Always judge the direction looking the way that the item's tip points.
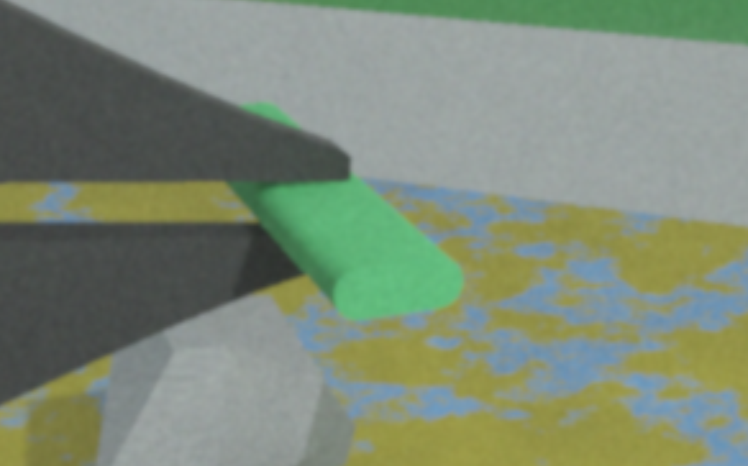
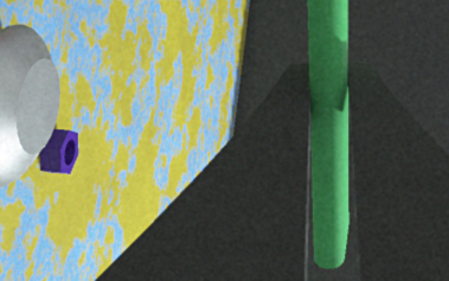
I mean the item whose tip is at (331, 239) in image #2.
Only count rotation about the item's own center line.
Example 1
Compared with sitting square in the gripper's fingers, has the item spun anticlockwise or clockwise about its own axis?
Clockwise
